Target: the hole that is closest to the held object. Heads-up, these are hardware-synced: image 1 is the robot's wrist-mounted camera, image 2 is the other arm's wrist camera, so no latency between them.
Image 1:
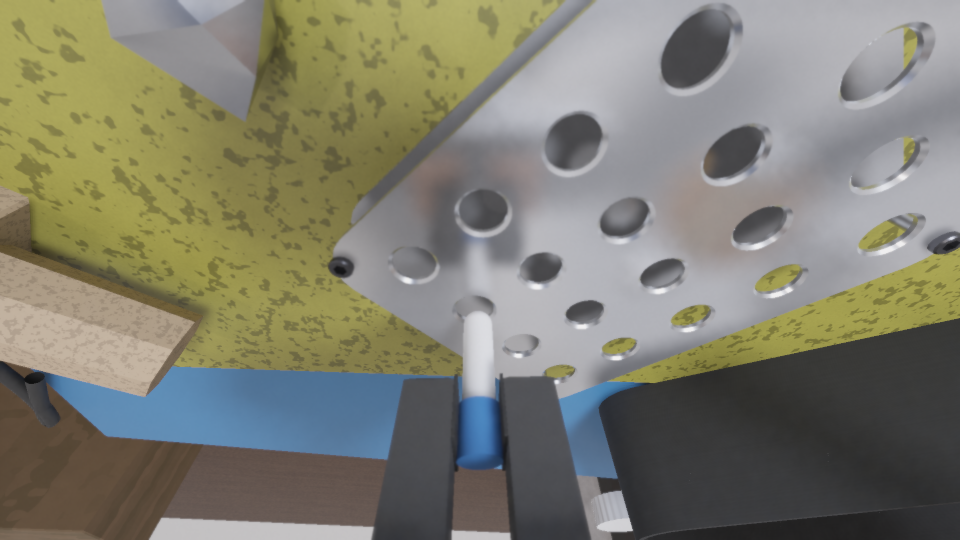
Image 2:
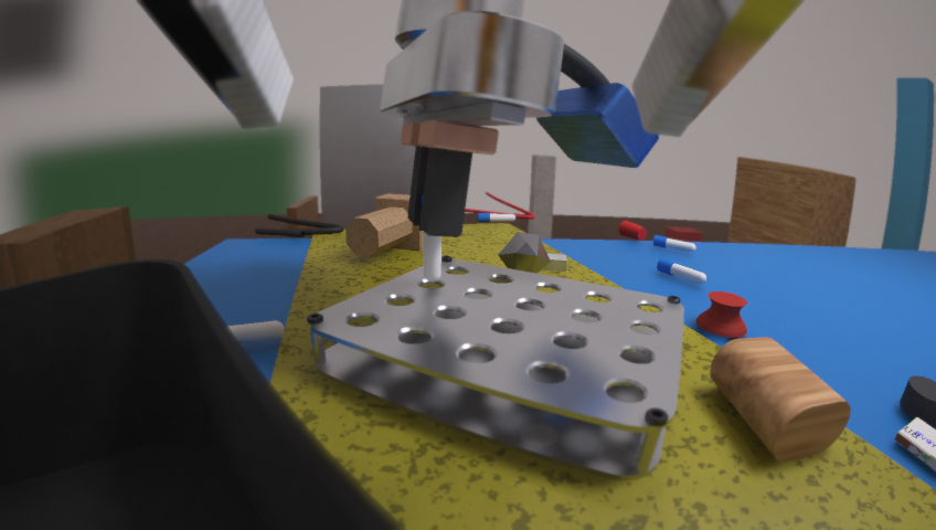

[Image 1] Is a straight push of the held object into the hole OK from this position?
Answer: Yes. It's lined up and straight, so push it straight in.
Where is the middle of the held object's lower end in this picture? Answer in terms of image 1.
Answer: (477,314)
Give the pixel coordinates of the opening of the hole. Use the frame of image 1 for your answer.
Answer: (474,310)
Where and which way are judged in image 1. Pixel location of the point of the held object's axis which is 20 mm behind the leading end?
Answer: (478,372)
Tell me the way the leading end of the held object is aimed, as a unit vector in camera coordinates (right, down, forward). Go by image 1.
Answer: [-0.02, -0.67, 0.74]
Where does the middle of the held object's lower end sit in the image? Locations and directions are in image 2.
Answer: (432,281)
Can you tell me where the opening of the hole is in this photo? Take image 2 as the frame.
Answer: (431,283)
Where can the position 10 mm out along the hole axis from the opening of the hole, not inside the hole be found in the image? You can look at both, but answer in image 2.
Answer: (431,264)
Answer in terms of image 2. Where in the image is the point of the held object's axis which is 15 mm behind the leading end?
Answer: (432,251)
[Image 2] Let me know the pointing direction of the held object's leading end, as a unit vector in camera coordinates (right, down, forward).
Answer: [-0.03, 0.96, 0.28]
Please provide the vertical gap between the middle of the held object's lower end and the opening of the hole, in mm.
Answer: 1.5
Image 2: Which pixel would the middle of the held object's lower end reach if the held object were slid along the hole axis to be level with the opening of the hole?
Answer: (432,284)
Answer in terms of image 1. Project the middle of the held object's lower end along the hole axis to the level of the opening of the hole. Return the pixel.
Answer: (477,310)
